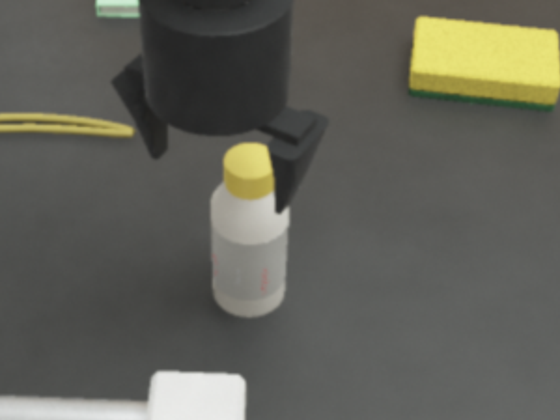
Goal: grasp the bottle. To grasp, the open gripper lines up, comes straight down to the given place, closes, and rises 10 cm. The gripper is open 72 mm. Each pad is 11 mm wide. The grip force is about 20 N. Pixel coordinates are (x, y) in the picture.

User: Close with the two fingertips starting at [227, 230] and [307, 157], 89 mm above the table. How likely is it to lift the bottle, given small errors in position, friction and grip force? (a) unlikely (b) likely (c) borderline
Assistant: c
